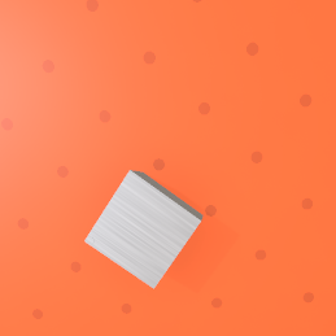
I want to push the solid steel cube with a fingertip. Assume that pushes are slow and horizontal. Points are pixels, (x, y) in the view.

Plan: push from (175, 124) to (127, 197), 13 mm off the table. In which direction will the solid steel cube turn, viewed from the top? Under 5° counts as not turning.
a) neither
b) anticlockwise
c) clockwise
b
